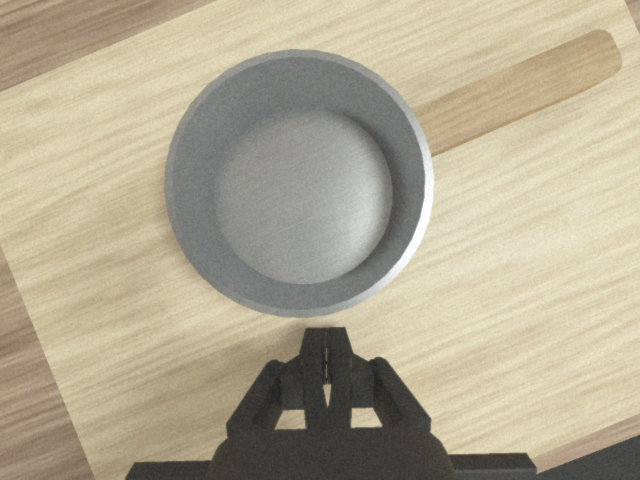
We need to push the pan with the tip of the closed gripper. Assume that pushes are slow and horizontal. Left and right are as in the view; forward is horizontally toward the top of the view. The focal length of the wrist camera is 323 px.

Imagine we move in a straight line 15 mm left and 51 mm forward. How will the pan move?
It slides, and turns clockwise by about 10° (seen from above).

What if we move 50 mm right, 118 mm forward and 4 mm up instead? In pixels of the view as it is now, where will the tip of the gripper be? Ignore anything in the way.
[423, 114]
